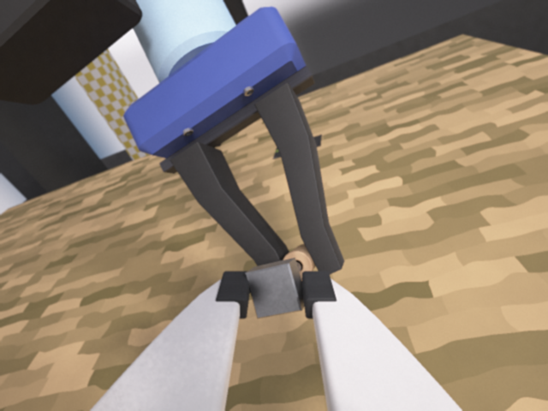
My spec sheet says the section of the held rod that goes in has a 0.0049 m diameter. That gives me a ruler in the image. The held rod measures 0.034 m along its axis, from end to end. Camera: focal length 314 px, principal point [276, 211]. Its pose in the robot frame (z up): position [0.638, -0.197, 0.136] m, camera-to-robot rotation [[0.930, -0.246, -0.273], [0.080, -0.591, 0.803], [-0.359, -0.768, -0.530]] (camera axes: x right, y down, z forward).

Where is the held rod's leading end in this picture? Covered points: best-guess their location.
[295, 267]
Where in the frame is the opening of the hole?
[296, 266]
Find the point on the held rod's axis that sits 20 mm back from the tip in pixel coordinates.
[283, 279]
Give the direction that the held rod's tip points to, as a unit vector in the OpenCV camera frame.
[0.27, -0.05, 0.96]
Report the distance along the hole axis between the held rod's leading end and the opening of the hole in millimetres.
4.7 mm
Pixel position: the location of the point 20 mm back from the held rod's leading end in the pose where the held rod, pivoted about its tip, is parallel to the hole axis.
[283, 279]
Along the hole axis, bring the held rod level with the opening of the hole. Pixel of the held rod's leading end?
[297, 264]
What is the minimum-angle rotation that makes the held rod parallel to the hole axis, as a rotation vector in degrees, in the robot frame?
[0, 0, 0]
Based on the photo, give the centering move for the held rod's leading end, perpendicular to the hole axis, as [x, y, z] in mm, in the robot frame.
[-0.7, -0.3, -0.5]
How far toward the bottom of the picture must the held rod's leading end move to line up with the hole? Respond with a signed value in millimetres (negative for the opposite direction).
0.7
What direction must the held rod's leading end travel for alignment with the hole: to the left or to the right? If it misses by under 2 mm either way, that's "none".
none
